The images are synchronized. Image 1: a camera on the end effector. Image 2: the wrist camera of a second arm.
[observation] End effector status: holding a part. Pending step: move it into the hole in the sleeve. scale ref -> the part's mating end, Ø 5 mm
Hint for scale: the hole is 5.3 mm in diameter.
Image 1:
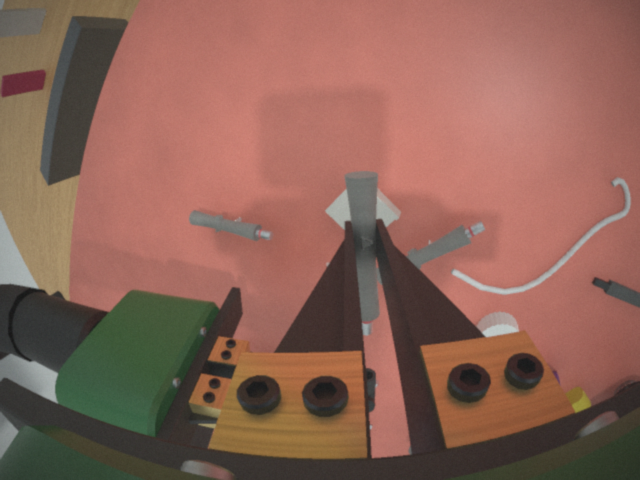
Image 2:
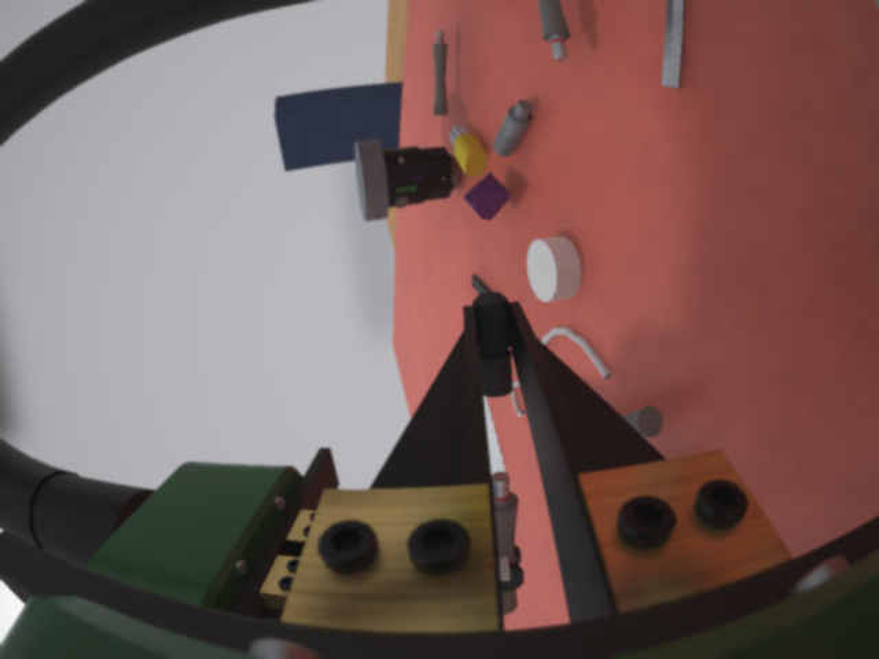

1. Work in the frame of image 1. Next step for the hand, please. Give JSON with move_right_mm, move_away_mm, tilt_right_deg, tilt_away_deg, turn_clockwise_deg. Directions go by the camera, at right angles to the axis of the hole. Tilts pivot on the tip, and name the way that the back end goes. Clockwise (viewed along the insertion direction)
{"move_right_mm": 0.0, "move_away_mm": 0.1, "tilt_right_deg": 0, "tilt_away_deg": 0, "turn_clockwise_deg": 0}
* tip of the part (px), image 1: [366, 331]
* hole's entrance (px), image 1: [366, 375]
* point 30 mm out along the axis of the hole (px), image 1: [366, 322]
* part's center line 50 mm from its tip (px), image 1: [362, 201]
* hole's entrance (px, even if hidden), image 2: [496, 390]
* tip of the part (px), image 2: [500, 476]
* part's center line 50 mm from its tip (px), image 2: [503, 590]
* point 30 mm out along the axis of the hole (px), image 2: [501, 488]
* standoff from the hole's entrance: 25.8 mm
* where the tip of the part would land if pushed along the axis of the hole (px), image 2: [496, 390]
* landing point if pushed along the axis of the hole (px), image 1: [366, 375]
